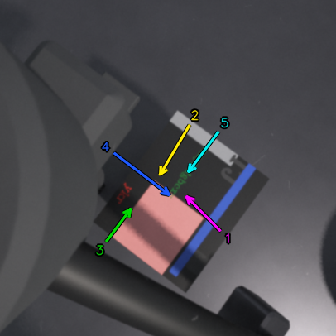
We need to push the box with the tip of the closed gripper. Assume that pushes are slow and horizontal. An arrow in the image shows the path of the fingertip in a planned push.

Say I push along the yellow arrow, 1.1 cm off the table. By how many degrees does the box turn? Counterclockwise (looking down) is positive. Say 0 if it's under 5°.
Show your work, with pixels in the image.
The push goes from (189, 125) to (160, 174).
In the image, it goes mostly down.
The center of mass is at (175, 198).
The push's line passes left of the center of mass.
Pushing down, left of the center of mass, turns it counterclockwise.
Answer: 22
